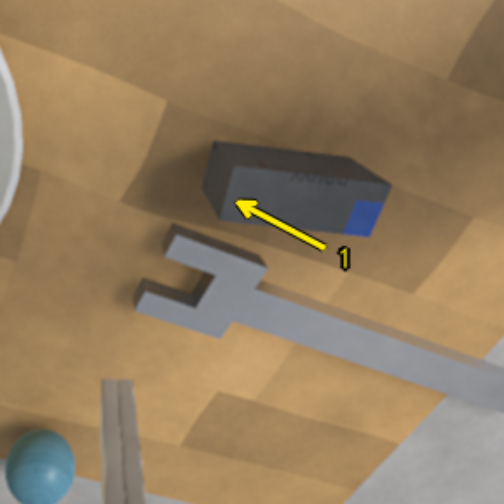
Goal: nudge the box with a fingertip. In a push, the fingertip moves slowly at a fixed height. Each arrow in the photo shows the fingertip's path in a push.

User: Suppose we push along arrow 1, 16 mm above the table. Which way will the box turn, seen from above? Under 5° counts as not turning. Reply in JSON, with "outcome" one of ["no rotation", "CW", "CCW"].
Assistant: {"outcome": "CW"}

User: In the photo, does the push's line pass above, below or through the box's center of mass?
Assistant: Below it

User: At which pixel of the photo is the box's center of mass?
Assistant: (288, 186)

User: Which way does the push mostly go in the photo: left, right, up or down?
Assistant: left

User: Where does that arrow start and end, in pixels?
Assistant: From (323, 247) to (239, 202)
